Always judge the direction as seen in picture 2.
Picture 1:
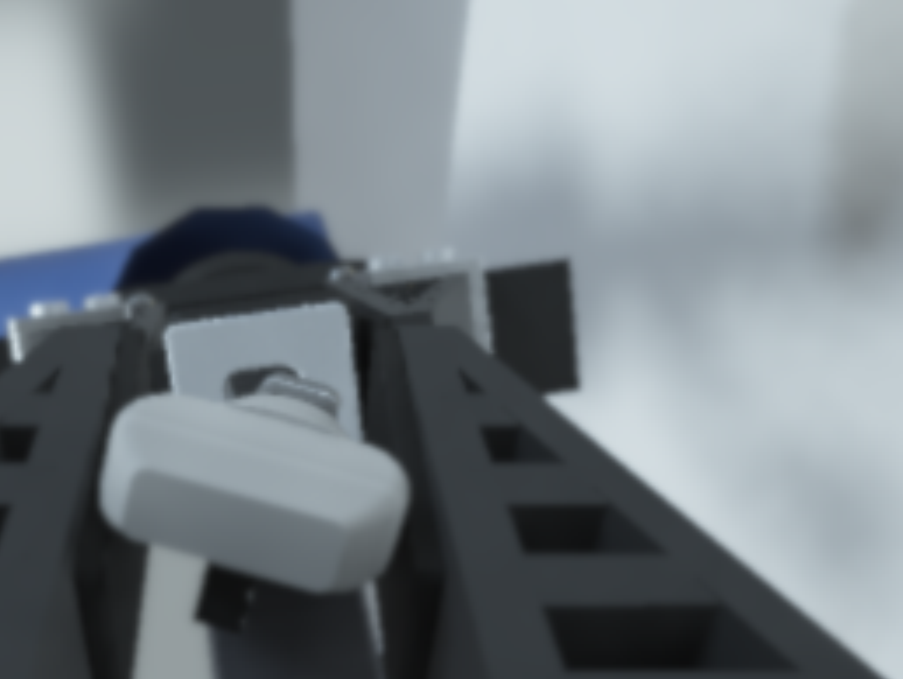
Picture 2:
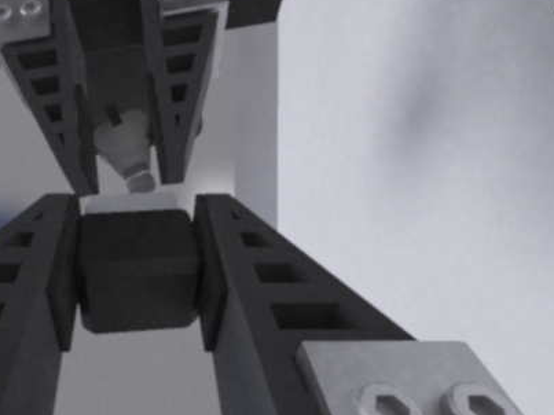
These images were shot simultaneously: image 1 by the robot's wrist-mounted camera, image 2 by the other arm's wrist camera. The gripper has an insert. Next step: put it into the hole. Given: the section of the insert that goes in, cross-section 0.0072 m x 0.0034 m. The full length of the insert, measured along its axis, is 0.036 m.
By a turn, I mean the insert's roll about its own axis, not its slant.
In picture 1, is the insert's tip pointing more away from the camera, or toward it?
Away
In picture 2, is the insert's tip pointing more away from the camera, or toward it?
Toward
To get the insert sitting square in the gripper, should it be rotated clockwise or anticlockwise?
Clockwise
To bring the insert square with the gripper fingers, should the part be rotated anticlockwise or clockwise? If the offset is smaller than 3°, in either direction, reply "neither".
Clockwise
